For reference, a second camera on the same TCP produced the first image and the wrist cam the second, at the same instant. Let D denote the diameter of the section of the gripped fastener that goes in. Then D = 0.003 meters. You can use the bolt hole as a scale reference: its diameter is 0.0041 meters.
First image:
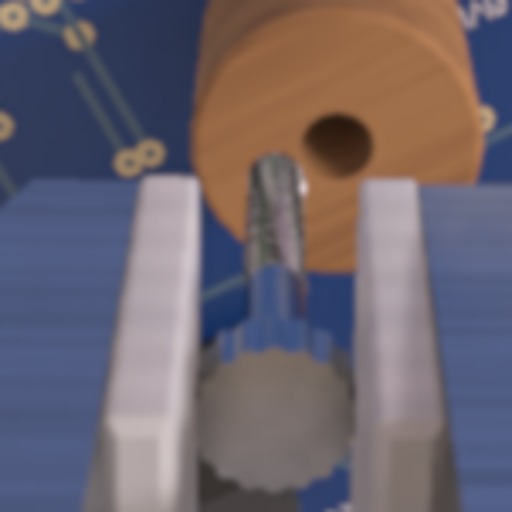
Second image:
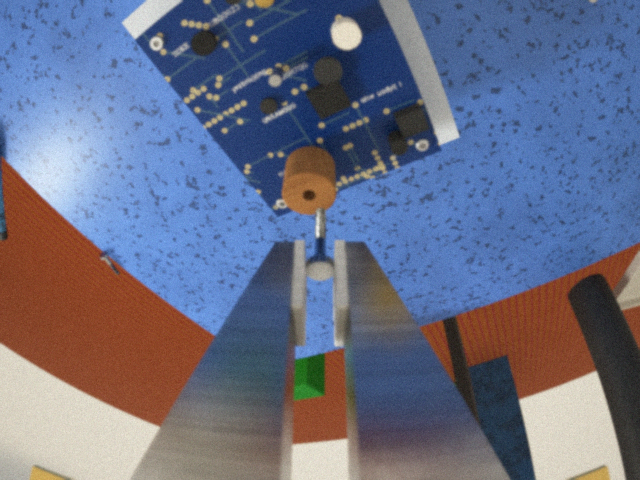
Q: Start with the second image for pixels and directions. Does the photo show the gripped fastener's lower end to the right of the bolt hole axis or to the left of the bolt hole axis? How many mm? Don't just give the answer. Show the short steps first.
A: Leading end at x=320, y=211, bolt hole at x=309, y=195
Gap along the axis ≈ 6.1 mm
Pushed straight in, it lands at x=320, y=198
Its miss has a component of 11.5 px to the right
Scale that way ≈ 3.35 px/mm
Offset = 11.5 / 3.35 = 3.4 mm
Final answer: Right, 3.4 mm
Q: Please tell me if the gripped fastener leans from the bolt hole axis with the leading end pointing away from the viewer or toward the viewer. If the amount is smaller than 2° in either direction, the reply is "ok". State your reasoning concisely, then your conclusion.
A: If it were straight, the gripped fastener would be seen about 41° from end-on
It's seen about 40° from end-on
Its tail end leans 41 - 40 = 1° toward the viewer, so its leading end points away from the viewer
Final answer: ok
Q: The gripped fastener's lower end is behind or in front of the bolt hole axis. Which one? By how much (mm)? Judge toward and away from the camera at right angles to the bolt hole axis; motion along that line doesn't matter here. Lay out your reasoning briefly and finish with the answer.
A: The second image: leading end at x=320, y=211, bolt hole at x=309, y=195
The first image: leading end at x=275, y=176, bolt hole at x=337, y=146
Let g be the gap along the axis, d the offset away from the second image's camera, and s the offset to the right in the second image
s ≈ 3.4 mm
In the second image it looks 4.5 mm out along the axis: 0.62 g + 0.78 d - 0.02 s = 4.5
In the first image it looks 1.4 mm out along the axis: 0.43 g - 0.9 d - 0.08 s = 1.4
Solving: g = 6.1 mm, d = 1.0 mm
Final answer: Behind, 1.0 mm
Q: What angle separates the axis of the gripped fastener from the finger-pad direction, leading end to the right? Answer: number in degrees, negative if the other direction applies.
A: 0
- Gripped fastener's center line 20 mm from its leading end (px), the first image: x=274, y=387
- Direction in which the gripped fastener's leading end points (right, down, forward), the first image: [-0.03, -0.35, 0.94]
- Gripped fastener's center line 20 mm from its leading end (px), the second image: x=320, y=263
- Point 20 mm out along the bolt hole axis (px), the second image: x=307, y=243
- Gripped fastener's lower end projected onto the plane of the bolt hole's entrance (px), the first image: x=276, y=127
